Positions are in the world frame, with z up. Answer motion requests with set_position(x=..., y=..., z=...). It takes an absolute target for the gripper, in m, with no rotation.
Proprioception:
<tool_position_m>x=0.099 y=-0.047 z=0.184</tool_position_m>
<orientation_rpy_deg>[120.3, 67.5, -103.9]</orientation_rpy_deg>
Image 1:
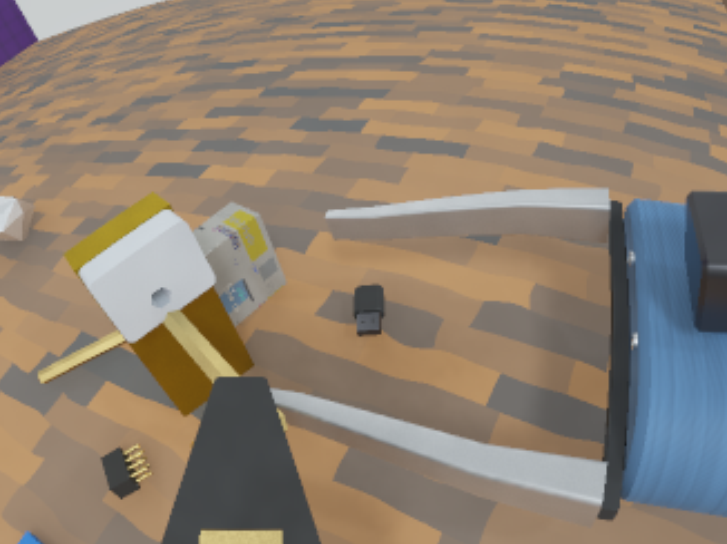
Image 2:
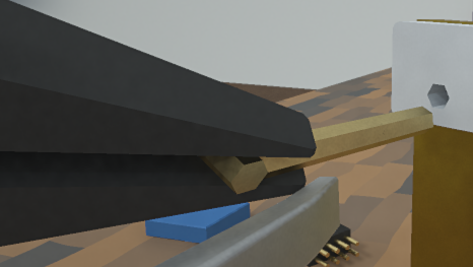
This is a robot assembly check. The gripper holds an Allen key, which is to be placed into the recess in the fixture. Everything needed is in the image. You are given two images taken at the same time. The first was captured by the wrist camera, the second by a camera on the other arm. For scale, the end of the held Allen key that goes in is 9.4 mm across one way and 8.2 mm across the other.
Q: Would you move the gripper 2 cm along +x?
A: set_position(x=0.119, y=-0.047, z=0.184)
